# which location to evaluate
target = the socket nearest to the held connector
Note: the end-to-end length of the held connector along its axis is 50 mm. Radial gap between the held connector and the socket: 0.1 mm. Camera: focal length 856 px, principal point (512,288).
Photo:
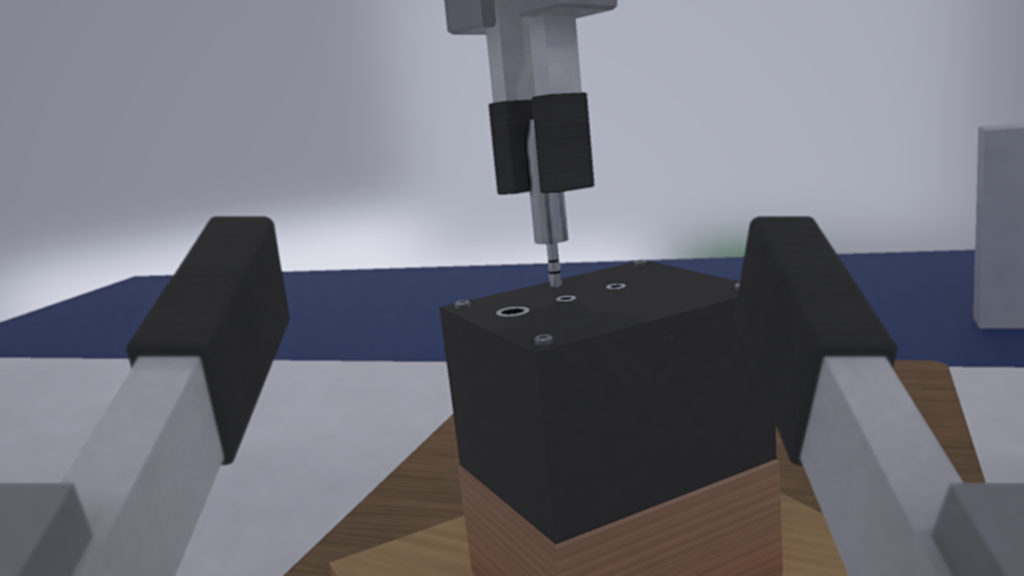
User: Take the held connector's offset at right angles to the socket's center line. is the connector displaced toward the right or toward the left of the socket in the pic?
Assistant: toward the left

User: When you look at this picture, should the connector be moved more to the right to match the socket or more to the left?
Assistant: right

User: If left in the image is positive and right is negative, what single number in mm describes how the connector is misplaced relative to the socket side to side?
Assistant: +2.6 mm
